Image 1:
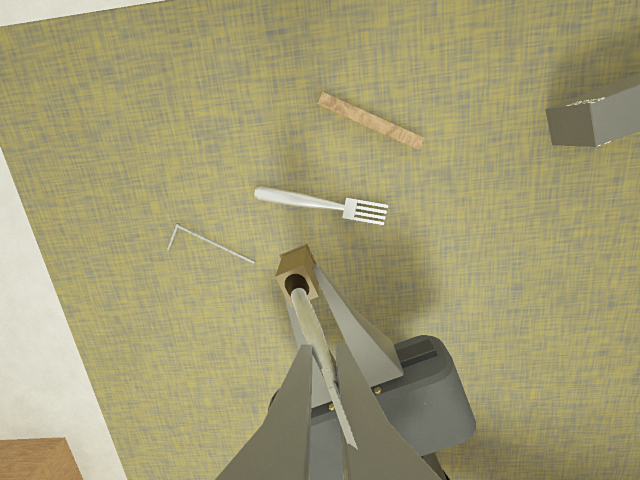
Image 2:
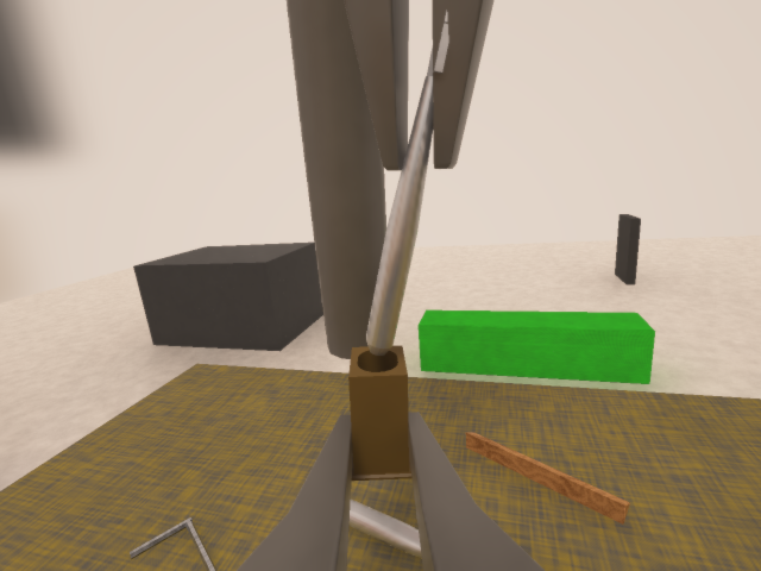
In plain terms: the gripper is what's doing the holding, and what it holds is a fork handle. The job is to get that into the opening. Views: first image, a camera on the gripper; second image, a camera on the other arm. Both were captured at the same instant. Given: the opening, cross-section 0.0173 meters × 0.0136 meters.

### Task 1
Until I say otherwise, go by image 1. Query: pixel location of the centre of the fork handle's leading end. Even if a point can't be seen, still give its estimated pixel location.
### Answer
[298, 295]
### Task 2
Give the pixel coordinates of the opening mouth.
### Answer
[297, 286]
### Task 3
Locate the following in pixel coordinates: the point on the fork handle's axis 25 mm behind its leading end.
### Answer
[306, 314]
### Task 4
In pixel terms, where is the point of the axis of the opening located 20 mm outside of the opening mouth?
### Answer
[294, 302]
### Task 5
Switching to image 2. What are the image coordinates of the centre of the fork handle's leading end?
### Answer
[377, 350]
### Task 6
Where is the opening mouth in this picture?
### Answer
[377, 360]
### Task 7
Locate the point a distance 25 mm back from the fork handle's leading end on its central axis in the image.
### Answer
[392, 278]
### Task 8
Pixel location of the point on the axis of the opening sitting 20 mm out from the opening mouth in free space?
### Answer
[375, 303]
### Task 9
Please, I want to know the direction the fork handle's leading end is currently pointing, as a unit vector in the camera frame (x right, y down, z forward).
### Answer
[-0.18, 0.93, 0.31]
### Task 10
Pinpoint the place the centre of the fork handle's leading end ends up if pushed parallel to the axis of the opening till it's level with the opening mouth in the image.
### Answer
[378, 364]
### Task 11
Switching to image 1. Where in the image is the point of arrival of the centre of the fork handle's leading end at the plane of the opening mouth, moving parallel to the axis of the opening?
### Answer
[299, 291]
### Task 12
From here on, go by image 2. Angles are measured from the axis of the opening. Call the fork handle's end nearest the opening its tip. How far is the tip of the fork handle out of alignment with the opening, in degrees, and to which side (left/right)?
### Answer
12 degrees, left
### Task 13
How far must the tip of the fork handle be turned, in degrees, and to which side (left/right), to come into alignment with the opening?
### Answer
12 degrees, right
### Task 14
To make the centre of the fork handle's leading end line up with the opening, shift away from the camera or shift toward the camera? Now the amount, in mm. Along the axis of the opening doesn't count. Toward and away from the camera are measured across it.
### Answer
3 mm away
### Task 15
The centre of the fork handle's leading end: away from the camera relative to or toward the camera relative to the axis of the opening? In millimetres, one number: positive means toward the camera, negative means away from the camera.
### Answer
3
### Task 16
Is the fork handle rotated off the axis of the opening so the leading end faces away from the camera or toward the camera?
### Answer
away
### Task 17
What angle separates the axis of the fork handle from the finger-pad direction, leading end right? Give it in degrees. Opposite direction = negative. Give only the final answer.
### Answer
-12
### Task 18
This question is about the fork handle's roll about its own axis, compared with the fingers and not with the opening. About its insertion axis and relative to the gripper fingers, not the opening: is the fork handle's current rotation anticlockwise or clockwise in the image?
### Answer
anticlockwise
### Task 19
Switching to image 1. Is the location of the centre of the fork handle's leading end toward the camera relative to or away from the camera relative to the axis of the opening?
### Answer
away
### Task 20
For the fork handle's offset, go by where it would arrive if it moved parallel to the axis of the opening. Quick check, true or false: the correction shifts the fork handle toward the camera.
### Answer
True
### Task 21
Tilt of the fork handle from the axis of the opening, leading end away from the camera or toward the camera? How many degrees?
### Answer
4° away
